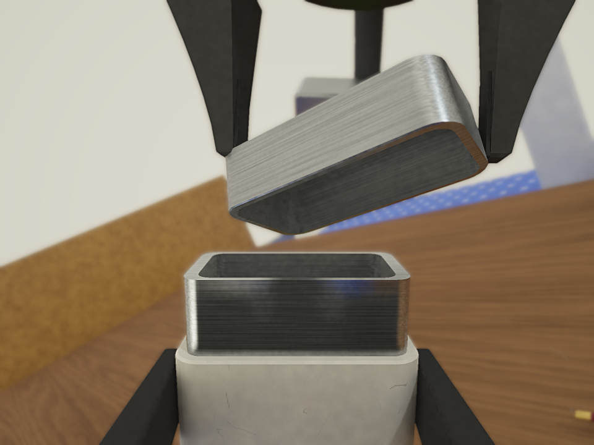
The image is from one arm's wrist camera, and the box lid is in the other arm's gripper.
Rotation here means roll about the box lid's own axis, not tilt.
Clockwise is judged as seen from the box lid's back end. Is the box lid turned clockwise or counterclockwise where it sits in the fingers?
clockwise

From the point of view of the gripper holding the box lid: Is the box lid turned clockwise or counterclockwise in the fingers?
clockwise

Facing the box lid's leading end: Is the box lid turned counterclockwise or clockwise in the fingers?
counterclockwise
